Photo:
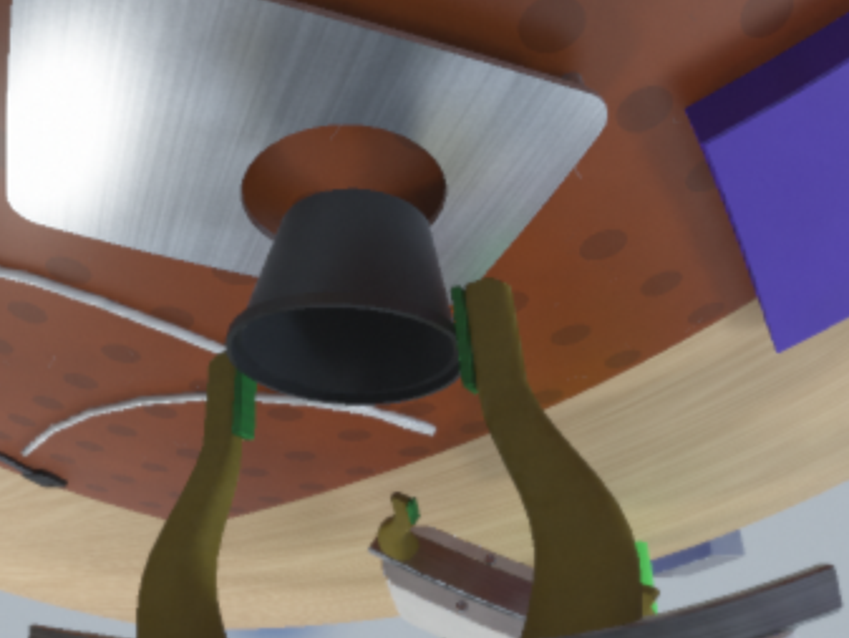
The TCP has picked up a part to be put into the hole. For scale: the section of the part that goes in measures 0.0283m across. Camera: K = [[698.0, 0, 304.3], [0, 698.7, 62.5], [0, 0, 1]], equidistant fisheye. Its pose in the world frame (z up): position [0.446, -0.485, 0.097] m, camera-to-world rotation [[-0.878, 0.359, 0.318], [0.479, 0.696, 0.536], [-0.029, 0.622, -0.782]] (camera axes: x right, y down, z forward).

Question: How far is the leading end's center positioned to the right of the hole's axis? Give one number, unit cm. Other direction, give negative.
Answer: 0.22

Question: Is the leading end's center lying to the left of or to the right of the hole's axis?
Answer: Right

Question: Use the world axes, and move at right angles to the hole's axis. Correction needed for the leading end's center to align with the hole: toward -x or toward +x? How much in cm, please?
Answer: +x, 0.31 cm

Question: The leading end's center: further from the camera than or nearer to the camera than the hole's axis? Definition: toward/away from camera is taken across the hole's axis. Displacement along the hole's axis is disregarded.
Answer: Nearer

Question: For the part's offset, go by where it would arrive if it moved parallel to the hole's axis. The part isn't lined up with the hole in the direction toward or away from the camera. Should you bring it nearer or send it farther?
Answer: Farther

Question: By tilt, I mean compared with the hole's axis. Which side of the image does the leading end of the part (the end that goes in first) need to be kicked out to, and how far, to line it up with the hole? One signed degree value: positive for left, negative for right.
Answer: 4°

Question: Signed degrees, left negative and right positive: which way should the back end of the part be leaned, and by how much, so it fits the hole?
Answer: +4°

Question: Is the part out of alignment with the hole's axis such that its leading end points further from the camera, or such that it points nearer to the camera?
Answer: Nearer

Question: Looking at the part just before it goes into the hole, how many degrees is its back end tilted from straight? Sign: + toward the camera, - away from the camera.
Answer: -2°

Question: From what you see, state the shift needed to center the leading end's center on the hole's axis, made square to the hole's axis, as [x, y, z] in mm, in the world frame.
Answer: [3.1, 1.5, 0.0]

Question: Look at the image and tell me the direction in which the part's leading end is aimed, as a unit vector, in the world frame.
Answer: [-0.09, 0.00, -1.00]

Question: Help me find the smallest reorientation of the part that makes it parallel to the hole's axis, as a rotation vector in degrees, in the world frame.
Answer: [0, -5, 0]

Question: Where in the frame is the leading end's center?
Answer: (355, 235)

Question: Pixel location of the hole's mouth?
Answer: (343, 199)

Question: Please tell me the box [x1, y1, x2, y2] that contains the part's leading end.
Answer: [281, 188, 430, 274]

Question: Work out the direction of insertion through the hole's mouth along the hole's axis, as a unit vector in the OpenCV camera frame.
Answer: [0.03, -0.62, 0.78]

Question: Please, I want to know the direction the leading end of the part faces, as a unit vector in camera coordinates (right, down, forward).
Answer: [0.10, -0.65, 0.75]

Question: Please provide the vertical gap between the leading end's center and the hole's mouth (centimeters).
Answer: 1.13 cm

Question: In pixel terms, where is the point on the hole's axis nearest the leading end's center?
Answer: (344, 244)
